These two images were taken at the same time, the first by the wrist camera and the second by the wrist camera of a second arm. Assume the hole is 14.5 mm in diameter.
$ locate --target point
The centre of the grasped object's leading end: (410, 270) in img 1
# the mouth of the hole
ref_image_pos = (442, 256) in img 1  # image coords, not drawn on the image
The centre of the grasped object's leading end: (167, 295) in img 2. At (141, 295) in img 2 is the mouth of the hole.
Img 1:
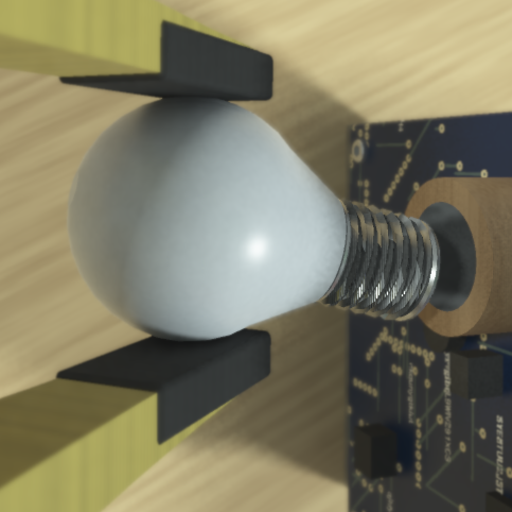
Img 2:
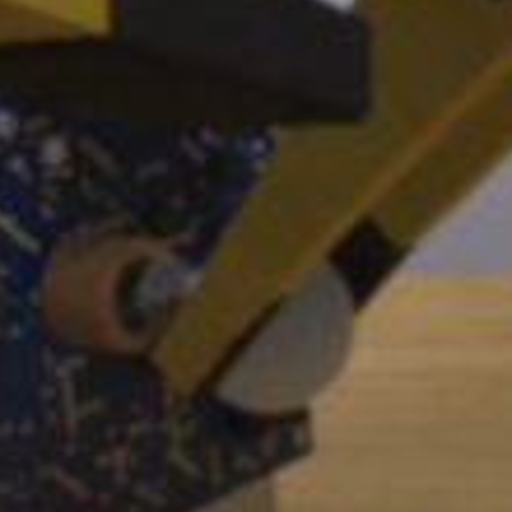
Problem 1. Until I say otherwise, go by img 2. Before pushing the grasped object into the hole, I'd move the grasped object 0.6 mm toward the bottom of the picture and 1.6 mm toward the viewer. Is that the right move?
Not yet. Tilt the grasped object's tail end 5° toward the top of the picture and 13° away from the viewer, pivoting on its leading end. Then make that move, and slide it straight in.
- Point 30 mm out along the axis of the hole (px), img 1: (231, 264)
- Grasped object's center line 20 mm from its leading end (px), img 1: (274, 237)
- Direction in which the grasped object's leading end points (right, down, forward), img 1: [0.91, 0.25, 0.33]
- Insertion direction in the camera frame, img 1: [0.94, 0.01, 0.35]
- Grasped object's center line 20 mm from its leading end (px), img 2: (231, 314)
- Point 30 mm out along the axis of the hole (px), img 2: (267, 312)
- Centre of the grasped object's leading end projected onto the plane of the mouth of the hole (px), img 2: (147, 293)
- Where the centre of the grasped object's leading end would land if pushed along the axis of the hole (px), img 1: (442, 268)
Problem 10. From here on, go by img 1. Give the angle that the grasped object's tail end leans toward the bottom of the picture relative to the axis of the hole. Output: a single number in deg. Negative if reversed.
-14
